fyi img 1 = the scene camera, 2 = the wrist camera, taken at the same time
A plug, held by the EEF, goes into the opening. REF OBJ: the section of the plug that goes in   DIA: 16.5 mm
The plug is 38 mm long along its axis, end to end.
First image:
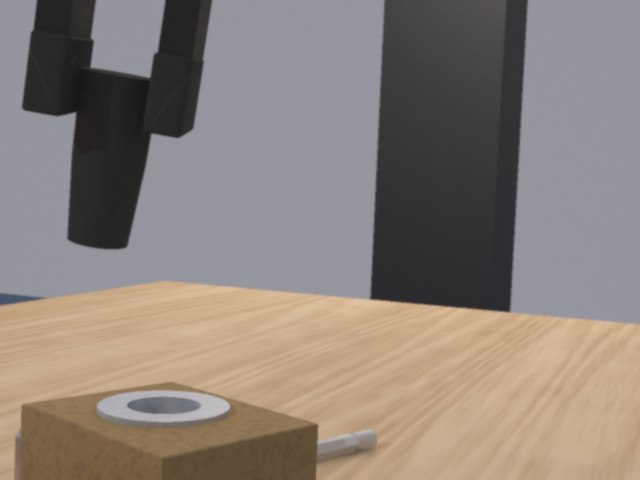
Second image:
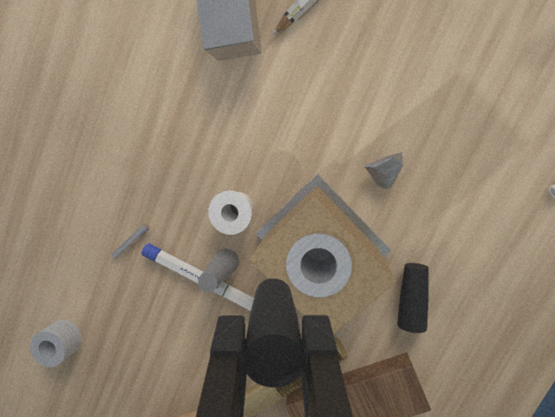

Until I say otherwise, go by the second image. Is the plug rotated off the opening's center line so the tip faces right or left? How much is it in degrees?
8.9° left
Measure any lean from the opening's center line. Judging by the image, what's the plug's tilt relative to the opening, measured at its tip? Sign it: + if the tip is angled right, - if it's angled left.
-8.9°
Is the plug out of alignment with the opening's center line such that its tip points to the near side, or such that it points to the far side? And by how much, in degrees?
6.0° to the near side
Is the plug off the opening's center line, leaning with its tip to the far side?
No
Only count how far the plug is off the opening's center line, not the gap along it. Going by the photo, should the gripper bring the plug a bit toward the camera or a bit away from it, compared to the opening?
A bit toward the camera, 4 mm.
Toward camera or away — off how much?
4 mm away from the camera.
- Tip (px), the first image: (97, 241)
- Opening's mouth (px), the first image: (164, 405)
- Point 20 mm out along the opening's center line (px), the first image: (167, 319)
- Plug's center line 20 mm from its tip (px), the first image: (109, 155)
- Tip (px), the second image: (273, 294)
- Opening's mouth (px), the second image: (318, 265)
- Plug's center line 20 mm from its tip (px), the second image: (273, 324)
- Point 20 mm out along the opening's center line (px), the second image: (317, 280)
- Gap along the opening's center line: 0.037 m
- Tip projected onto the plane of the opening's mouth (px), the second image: (283, 265)
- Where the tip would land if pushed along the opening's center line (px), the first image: (92, 403)
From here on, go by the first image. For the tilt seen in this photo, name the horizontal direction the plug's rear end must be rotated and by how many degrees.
Left, 6.3°
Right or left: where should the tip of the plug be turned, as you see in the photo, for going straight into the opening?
right
